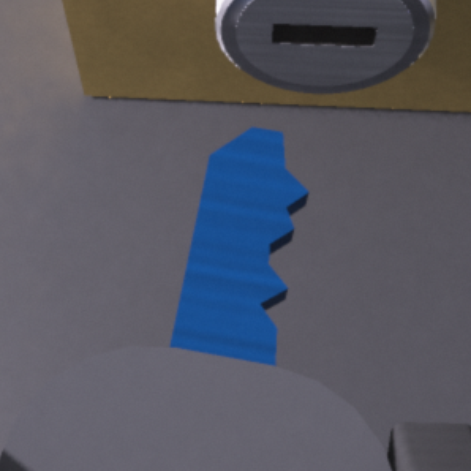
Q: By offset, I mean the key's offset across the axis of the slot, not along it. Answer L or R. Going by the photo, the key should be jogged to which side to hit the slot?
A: R
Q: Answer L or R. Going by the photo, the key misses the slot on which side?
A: L
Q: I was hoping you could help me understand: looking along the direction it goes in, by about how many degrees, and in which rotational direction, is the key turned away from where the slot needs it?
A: 2° clockwise
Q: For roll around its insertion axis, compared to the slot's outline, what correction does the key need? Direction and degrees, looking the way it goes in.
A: Counterclockwise 2°
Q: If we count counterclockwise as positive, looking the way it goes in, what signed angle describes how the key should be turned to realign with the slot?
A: 2°
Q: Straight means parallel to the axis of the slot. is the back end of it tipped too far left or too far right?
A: left
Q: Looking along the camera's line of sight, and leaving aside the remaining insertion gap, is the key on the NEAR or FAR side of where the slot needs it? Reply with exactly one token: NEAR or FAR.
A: FAR
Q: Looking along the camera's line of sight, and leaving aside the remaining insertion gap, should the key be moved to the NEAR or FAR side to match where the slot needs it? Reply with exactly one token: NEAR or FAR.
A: NEAR
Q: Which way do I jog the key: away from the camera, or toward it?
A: toward
